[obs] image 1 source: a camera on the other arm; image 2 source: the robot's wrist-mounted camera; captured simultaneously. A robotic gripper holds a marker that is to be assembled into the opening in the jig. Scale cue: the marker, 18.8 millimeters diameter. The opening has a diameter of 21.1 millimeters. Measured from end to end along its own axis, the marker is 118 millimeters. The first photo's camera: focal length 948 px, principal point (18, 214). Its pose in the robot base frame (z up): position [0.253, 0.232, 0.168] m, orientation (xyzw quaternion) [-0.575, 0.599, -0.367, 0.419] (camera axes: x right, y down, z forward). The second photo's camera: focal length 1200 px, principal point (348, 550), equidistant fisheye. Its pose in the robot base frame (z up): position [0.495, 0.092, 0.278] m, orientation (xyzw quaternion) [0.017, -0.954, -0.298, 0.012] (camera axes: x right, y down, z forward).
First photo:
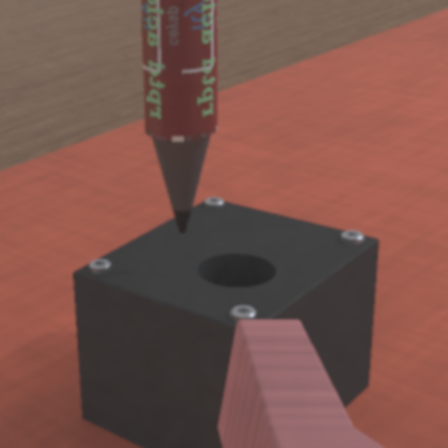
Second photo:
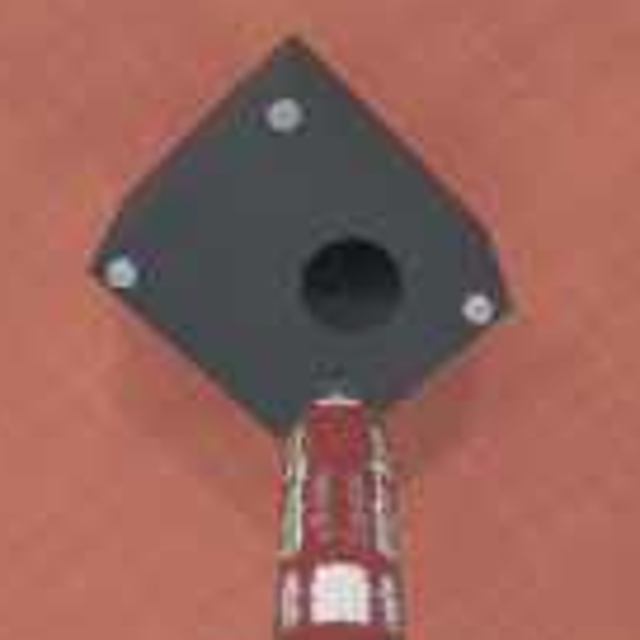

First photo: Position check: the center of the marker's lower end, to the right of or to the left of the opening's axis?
left

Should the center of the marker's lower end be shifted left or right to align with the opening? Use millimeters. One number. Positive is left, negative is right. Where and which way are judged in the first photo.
-14.4
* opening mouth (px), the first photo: (236, 270)
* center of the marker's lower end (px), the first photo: (182, 231)
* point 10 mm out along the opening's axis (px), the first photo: (236, 236)
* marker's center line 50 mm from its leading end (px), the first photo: (179, 50)
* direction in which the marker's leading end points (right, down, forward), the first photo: [0.08, 0.92, 0.38]
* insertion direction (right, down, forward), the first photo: [0.08, 0.92, 0.38]
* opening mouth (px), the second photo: (351, 286)
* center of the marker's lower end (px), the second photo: (336, 373)
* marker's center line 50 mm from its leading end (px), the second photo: (338, 507)
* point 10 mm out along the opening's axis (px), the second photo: (352, 305)
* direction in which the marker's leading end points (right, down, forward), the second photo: [-0.01, -0.57, 0.82]
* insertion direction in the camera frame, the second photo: [-0.01, -0.57, 0.82]
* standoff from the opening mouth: 11.4 mm
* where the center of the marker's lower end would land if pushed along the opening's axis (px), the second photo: (336, 349)
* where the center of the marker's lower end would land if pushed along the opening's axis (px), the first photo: (183, 269)

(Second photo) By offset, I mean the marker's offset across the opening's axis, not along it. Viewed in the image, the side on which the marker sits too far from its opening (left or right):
Left

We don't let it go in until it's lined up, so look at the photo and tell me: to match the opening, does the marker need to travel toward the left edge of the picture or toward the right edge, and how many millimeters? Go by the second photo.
Toward the right edge, 3.4 mm
